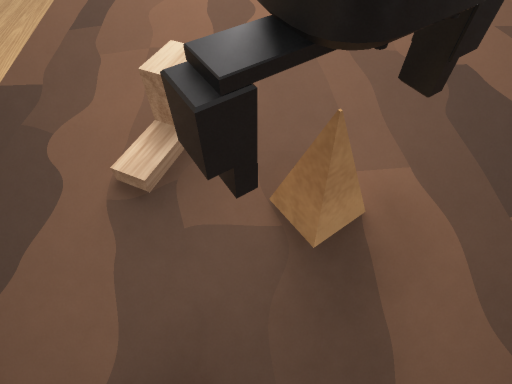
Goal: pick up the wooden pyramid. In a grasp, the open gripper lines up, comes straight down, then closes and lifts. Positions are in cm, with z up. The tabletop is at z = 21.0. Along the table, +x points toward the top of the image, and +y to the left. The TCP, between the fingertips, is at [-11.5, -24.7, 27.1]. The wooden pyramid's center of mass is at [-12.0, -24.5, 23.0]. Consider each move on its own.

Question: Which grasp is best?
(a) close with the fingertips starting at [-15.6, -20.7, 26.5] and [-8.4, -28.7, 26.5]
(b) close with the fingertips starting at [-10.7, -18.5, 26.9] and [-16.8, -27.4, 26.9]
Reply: (a)
